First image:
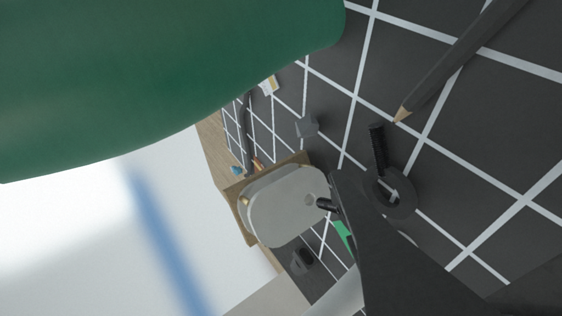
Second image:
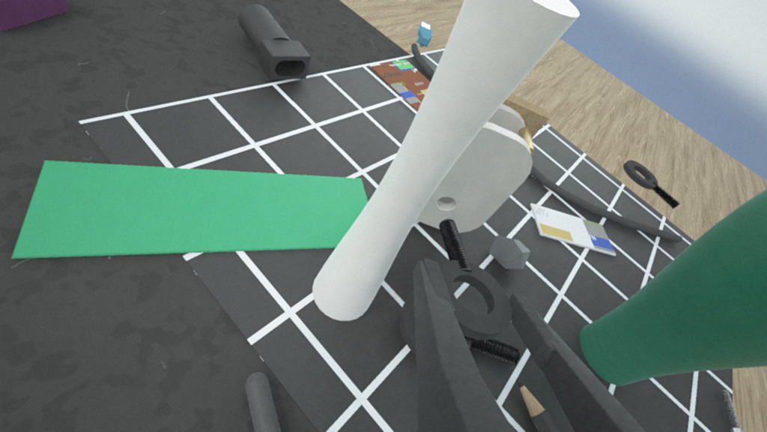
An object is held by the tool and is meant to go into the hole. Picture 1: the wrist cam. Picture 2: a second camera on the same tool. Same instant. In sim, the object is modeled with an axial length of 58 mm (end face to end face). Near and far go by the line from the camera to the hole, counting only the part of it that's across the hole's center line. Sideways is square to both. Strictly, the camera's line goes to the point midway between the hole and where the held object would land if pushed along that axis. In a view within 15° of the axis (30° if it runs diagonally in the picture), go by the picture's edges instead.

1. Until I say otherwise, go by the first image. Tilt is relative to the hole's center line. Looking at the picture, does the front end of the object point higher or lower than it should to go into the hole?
lower

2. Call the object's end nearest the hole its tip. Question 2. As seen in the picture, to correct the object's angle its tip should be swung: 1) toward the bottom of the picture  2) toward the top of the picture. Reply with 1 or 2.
2

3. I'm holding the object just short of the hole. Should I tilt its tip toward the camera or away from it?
Toward the camera.
